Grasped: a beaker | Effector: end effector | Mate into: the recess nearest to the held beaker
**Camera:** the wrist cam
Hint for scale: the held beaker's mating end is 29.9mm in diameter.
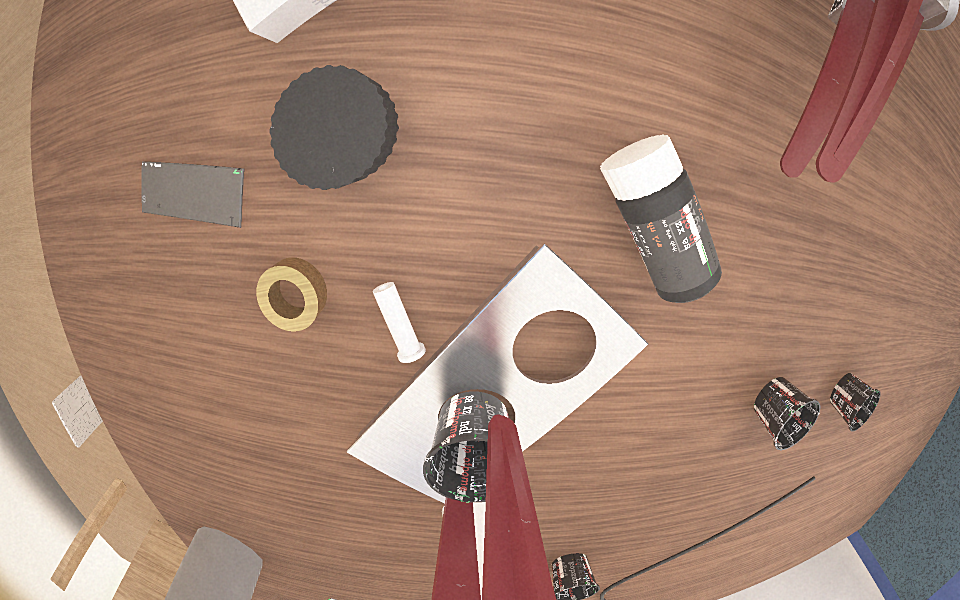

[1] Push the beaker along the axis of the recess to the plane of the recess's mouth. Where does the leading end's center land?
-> (473, 413)
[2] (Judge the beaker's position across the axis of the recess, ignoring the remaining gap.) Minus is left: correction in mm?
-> 1.3 mm
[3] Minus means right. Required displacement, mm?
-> -1.3 mm
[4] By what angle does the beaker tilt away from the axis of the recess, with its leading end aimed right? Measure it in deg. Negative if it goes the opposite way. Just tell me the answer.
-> 0
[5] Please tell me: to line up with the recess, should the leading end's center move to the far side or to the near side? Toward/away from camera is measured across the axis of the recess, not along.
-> far side
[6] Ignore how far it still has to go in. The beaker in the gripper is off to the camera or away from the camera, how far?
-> To the camera, 4.1 mm.
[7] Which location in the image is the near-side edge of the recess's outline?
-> (476, 389)
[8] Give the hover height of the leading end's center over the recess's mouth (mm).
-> 3.4 mm
